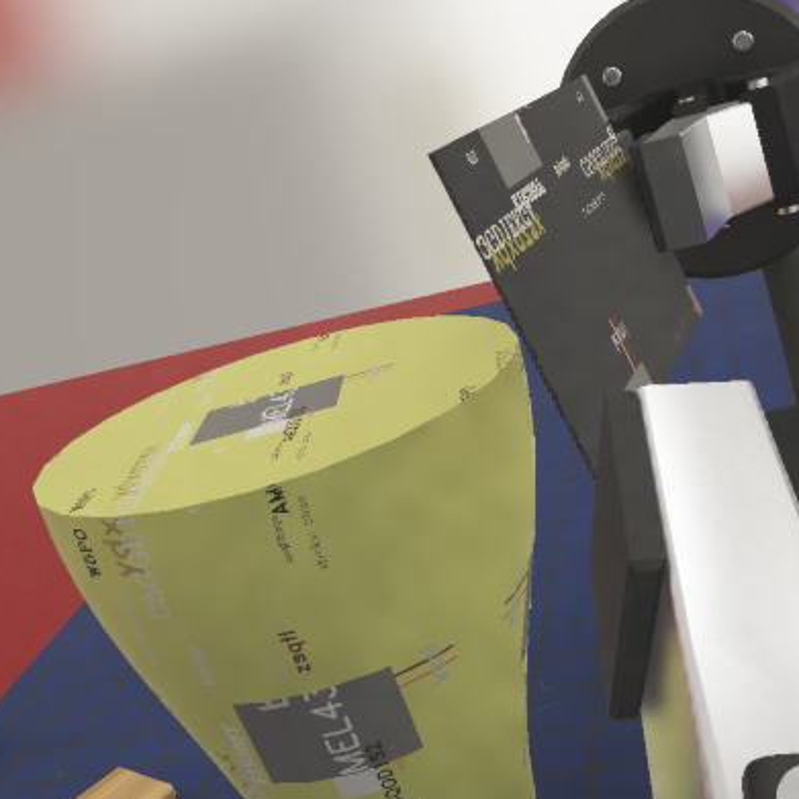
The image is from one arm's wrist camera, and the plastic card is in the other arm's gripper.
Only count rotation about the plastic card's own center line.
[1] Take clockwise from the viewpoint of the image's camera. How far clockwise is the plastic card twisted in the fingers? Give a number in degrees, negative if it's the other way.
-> -11

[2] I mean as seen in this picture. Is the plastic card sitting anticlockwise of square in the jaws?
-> Yes

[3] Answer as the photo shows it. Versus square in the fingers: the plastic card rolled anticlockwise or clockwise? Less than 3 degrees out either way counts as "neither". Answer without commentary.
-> Anticlockwise

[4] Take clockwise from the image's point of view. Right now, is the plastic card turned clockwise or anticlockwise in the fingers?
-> Anticlockwise
